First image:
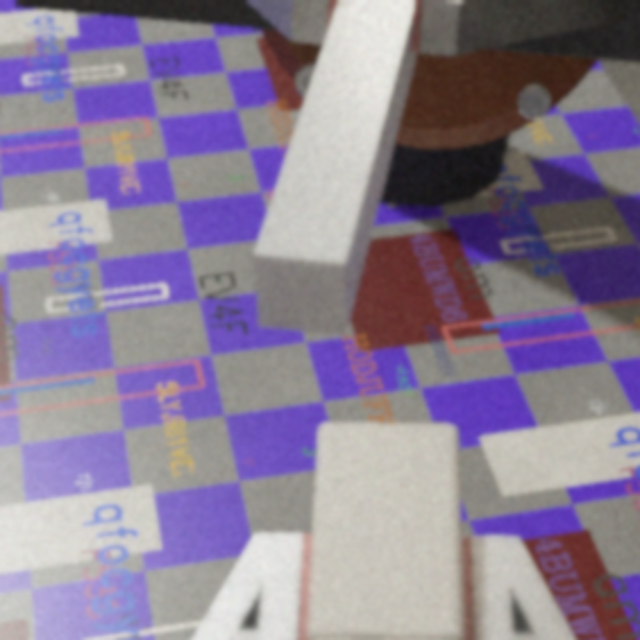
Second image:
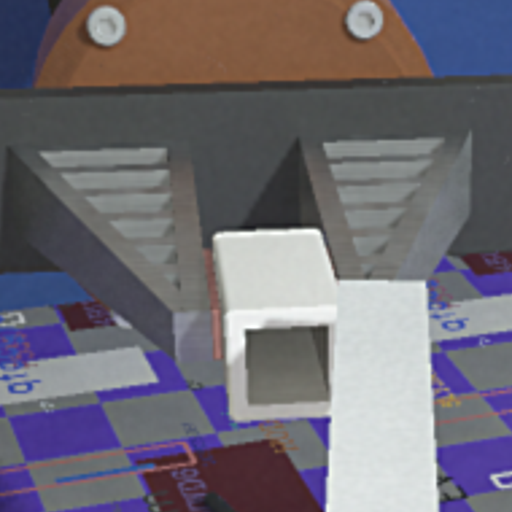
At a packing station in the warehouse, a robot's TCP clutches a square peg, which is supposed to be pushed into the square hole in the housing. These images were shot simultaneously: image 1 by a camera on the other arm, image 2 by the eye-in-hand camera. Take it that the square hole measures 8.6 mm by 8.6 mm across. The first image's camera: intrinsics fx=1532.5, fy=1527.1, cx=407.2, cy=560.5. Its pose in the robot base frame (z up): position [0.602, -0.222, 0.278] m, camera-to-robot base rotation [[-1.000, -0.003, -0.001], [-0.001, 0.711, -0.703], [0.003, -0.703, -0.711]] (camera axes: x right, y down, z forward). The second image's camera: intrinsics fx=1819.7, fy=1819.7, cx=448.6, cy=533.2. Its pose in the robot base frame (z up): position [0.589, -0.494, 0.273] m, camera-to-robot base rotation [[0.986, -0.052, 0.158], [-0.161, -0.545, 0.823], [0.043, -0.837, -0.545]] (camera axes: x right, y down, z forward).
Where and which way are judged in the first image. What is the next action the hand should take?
Tilt the square peg's tail end 8° to the left and 3° toward the viewer, pivoting on its tip. Shift the square peg 9 mm to the right and 9 mm away from the viewer. Then push it straight in.
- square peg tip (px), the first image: [300, 295]
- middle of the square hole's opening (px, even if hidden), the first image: [388, 468]
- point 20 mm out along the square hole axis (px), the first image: [390, 321]
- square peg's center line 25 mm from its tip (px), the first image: [344, 146]
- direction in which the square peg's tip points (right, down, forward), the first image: [-0.13, 0.73, -0.67]
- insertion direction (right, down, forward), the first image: [0.00, 0.77, -0.64]
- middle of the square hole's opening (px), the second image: [287, 365]
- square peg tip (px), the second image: [382, 321]
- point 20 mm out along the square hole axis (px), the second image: [306, 448]
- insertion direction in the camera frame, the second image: [-0.16, -0.47, 0.87]
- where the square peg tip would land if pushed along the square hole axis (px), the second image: [365, 275]
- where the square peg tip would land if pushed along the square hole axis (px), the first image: [293, 392]
